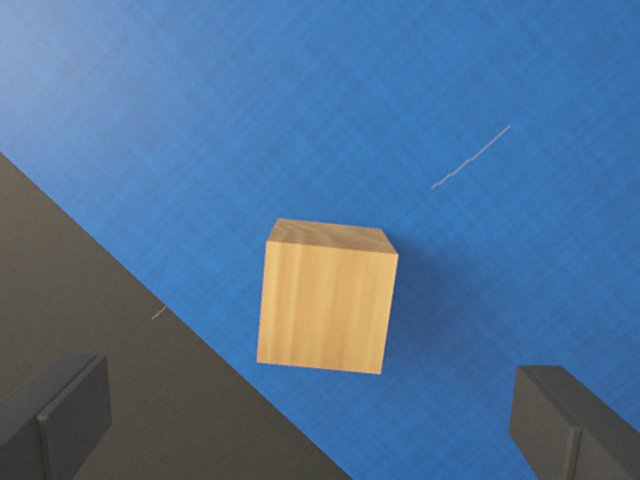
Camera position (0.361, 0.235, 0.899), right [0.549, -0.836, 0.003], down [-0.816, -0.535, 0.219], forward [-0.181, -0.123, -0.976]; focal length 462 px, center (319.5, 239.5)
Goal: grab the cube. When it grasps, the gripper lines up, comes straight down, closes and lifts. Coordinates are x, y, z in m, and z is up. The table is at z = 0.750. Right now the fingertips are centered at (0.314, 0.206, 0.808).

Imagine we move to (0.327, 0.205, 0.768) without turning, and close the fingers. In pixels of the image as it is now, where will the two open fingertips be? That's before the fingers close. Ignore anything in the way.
(193, 286) and (487, 293)

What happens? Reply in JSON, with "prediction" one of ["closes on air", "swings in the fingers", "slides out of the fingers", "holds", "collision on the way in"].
{"prediction": "holds"}

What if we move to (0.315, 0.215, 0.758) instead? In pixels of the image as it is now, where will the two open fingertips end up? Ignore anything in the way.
(156, 290) and (429, 296)
